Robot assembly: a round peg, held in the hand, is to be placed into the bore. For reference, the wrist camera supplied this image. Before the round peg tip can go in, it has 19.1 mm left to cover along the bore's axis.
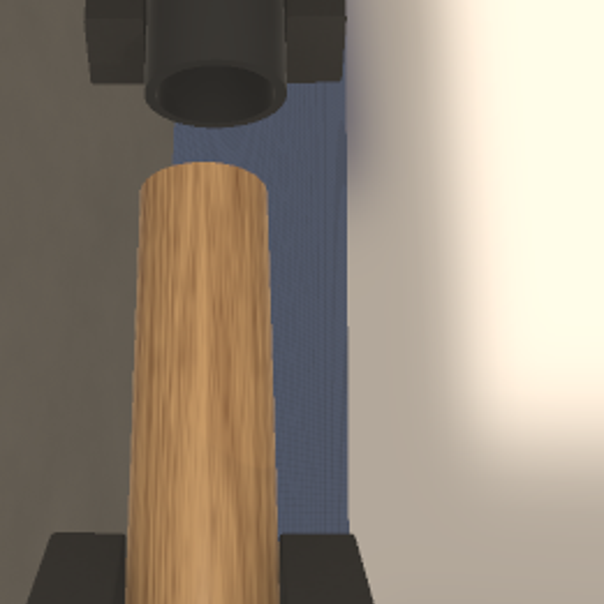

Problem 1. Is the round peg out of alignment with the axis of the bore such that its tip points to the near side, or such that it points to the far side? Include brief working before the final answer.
If it were straight, the round peg would be seen about 67° from end-on
It's seen about 61° from end-on
Its rear end leans 67 - 61 = 6° to the near side, so its tip points to the far side
Answer: far side
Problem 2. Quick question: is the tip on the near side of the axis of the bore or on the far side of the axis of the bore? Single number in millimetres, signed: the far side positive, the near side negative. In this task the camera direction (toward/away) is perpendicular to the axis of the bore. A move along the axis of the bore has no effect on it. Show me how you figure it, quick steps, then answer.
Tip at (203, 194), bore at (215, 95)
Gap along the axis ≈ 19.1 mm
Pushed straight in, it lands at (204, 83)
Its miss has a component of 12.7 px to the near side
Scale that way ≈ 3.06 px/mm
Offset = 12.7 / 3.06 = 4.2 mm
Answer: -4.2
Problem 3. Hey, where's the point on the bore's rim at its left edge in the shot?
(155, 95)
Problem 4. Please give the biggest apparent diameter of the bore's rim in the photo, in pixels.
120
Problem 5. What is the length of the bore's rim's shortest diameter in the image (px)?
57
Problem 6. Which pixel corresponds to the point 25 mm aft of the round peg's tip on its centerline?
(203, 353)
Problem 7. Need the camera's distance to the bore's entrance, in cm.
17.7 cm
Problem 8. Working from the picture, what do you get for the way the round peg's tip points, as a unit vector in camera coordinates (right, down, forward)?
[0.01, -0.85, 0.52]
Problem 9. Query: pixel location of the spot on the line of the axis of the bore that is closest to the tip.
(215, 205)
